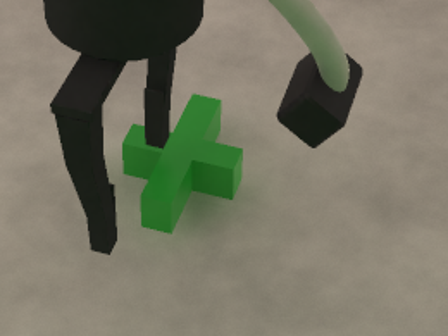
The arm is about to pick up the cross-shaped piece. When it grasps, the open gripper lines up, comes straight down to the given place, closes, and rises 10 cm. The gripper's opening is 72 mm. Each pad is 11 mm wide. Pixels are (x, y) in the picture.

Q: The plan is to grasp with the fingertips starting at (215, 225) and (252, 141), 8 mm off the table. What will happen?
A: It's held firmly, and lifts cleanly.
